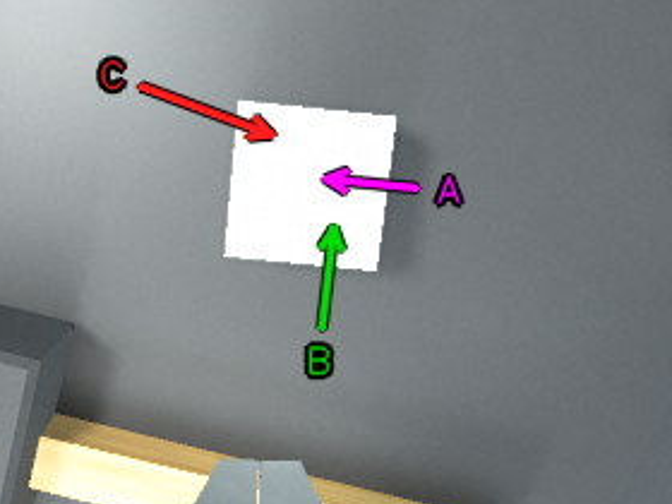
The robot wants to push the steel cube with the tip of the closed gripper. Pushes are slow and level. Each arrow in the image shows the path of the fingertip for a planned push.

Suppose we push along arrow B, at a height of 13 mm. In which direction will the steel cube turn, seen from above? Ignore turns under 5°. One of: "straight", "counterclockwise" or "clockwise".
counterclockwise
